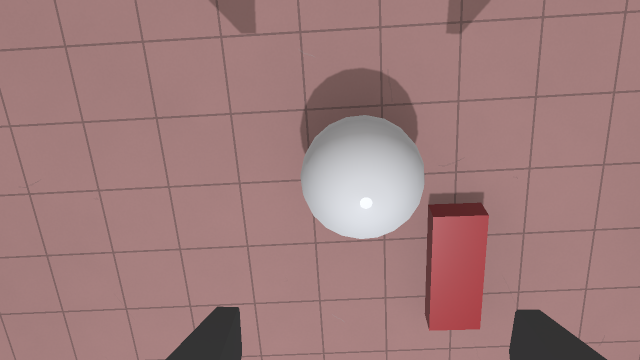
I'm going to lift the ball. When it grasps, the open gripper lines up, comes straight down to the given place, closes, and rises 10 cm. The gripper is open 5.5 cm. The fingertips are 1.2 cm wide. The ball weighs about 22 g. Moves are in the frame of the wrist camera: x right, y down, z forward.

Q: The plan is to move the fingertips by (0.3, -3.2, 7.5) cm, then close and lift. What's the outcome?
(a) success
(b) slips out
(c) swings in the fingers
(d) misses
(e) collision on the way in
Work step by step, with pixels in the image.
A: Open fingertips: (281, 174) and (443, 175)
Their height above the table: 2.0 cm
Way in: clear.
The fingers overlap it by 2.1 cm from their tips.
Width at the pads: 4.1 cm
Once gripped, the pads press on it head-on.
Weight: about 22 g
Center of mass: (362, 177), 0.1 cm horizontally from the middle of where it's gripped
The pads can hold that.
Answer: a

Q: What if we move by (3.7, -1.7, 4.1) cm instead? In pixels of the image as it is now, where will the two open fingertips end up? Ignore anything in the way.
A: (393, 228) and (592, 230)

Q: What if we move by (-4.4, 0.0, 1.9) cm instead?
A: (66, 307) and (297, 309)

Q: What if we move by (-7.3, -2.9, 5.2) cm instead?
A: (20, 185) and (204, 186)

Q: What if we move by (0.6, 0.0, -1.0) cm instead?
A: (267, 343) and (565, 346)
